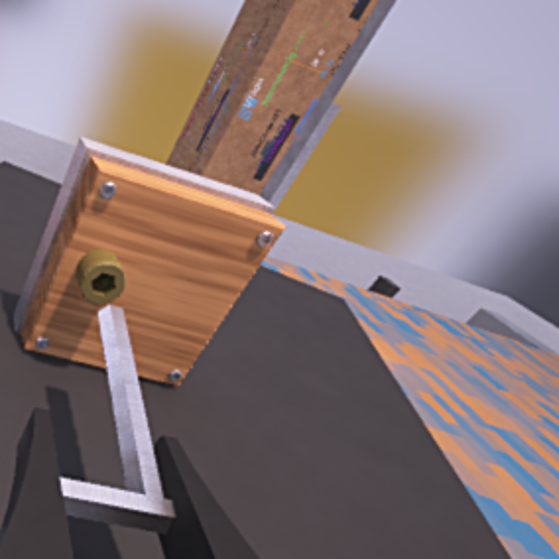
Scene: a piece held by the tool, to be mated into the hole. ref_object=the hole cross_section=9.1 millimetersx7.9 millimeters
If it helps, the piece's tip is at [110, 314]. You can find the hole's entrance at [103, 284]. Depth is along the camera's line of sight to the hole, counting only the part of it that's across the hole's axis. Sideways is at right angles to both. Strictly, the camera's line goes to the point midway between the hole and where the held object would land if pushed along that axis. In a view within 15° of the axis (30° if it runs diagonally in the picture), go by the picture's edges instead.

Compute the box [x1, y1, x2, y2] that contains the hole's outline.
[91, 272, 115, 295]
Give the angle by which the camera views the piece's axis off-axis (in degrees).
39
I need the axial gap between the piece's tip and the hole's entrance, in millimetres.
15.6
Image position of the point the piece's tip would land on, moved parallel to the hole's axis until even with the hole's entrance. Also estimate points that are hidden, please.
[101, 291]
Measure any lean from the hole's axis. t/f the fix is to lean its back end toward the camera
true
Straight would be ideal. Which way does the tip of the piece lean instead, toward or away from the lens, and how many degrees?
Toward the lens, 6°
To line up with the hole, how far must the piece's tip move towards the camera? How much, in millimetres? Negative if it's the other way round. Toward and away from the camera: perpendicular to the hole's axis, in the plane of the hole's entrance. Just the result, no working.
2.1
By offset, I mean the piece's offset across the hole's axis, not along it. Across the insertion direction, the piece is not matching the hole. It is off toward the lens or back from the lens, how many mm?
Back from the lens, 2.1 mm.
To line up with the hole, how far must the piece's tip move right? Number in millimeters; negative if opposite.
1.7
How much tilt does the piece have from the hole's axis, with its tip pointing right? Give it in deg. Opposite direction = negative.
7
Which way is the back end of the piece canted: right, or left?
It's canted left.
